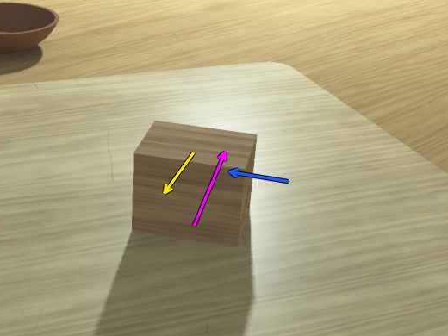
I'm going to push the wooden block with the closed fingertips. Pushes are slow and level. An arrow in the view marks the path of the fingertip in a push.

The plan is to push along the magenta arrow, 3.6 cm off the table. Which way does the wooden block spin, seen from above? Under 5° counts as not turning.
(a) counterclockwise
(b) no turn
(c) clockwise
a
